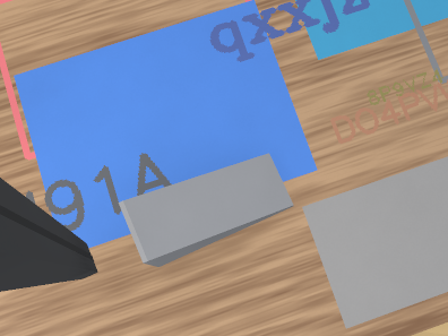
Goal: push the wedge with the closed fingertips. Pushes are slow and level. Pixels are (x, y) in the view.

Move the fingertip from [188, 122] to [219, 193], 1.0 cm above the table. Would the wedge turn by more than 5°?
Yes.
